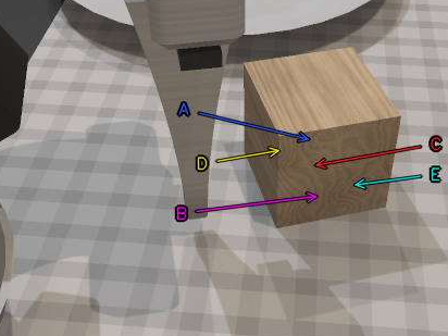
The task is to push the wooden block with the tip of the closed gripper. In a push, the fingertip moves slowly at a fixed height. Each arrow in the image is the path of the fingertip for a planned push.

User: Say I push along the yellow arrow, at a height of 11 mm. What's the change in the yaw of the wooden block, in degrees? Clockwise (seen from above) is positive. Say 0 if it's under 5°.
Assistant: 12
